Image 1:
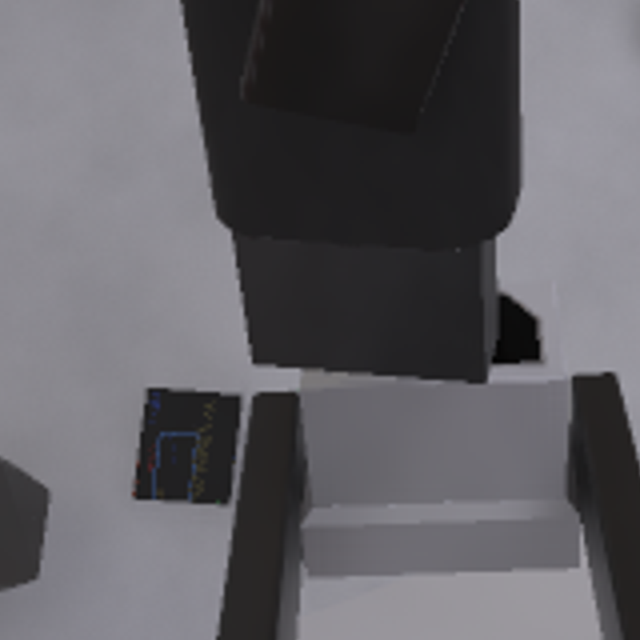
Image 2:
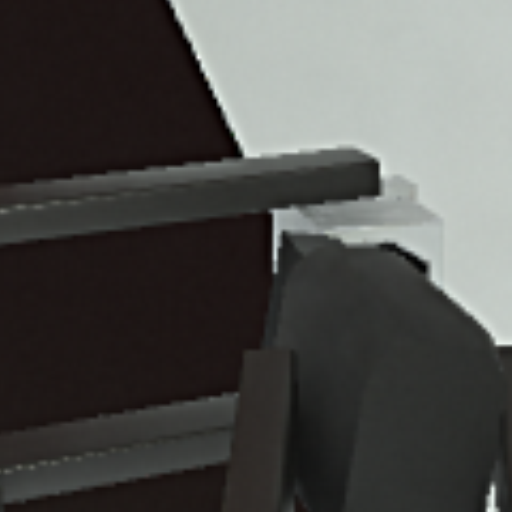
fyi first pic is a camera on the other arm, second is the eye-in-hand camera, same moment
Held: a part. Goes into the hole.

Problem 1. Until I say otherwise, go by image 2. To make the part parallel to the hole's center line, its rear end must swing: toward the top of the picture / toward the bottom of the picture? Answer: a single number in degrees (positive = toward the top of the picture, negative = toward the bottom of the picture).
-0.3

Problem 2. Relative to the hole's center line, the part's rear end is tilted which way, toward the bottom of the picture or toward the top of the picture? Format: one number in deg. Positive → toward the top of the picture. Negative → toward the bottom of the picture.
0.3

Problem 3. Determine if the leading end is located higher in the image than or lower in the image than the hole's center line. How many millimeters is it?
4.5 mm higher

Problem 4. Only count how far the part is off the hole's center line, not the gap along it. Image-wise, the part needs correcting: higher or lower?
Lower

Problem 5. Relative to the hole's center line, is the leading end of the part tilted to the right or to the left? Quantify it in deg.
1.2° right

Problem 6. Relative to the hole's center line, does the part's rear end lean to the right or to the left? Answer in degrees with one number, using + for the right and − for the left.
-1.2

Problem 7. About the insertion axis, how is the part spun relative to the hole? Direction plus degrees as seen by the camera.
CW 10.8°

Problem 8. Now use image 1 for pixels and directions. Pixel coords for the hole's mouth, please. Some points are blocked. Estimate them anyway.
(433, 329)

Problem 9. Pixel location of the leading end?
(382, 334)

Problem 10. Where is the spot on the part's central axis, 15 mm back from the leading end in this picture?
(371, 208)

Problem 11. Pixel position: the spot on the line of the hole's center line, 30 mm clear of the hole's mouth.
(420, 87)

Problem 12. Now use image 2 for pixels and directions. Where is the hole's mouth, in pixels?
(385, 320)

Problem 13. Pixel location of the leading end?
(313, 317)

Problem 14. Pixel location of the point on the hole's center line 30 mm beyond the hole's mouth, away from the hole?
(453, 388)

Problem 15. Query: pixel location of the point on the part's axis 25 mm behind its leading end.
(359, 374)

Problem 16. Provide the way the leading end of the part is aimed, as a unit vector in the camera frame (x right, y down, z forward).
[-0.31, -0.15, 0.94]

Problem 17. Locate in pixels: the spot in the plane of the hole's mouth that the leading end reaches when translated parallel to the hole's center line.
(298, 299)

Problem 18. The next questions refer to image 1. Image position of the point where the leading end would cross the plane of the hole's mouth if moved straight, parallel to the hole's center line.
(388, 405)
